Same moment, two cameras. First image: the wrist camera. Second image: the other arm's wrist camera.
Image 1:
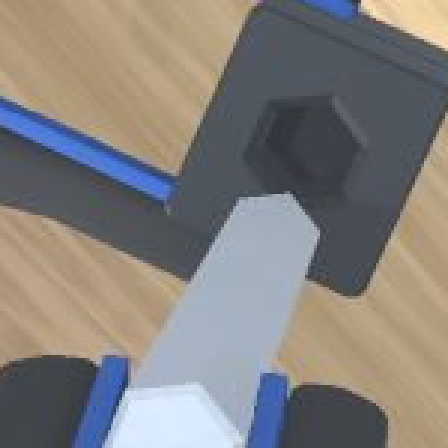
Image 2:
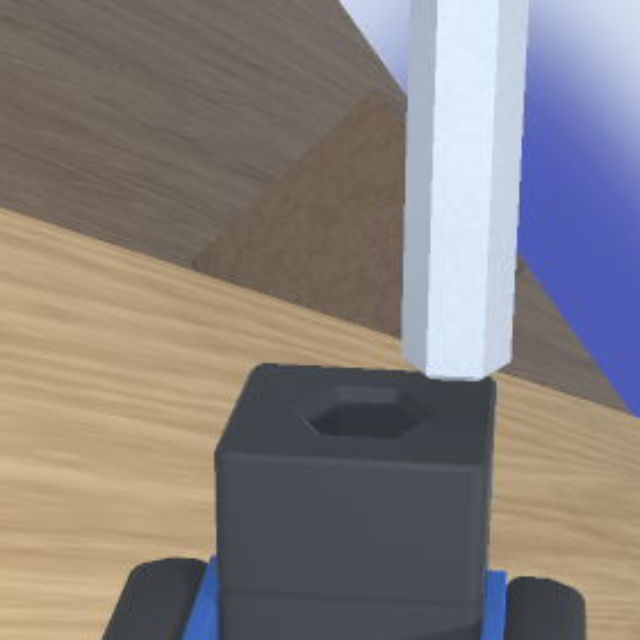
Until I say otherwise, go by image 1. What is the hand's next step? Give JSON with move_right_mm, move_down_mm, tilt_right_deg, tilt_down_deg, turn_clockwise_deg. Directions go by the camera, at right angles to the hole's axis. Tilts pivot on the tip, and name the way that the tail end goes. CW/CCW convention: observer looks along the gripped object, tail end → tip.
{"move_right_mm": 2.8, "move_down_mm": -6.5, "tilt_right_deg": 0, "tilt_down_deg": 0, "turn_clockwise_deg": 1}
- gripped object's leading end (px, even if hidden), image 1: [271, 237]
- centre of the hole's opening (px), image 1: [307, 153]
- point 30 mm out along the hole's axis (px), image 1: [276, 218]
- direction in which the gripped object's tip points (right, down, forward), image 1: [0.03, -0.14, 0.99]
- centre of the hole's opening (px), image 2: [363, 411]
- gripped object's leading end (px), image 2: [455, 364]
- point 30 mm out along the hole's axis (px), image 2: [369, 27]
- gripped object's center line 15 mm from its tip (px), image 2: [462, 177]
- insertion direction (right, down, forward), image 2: [-0.04, 0.92, 0.39]
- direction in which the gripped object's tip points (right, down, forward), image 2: [-0.04, 0.92, 0.39]
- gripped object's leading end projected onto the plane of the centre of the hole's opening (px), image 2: [453, 415]
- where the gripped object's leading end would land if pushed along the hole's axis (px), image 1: [275, 227]
